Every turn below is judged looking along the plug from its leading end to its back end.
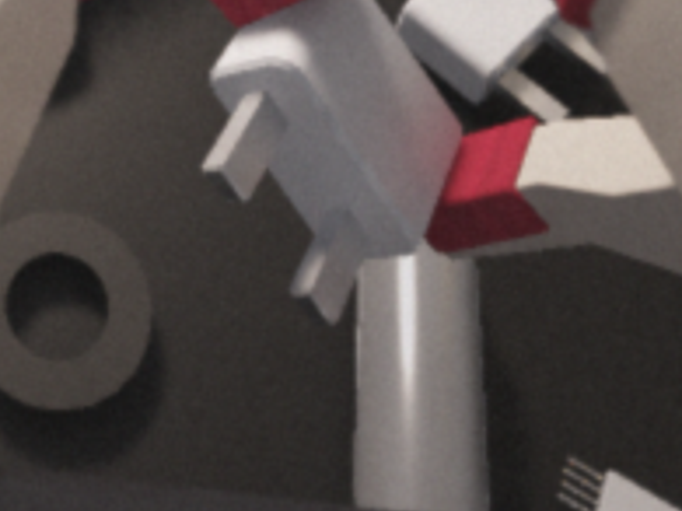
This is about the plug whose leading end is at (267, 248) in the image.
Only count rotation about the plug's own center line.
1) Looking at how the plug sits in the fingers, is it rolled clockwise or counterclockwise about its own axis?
clockwise
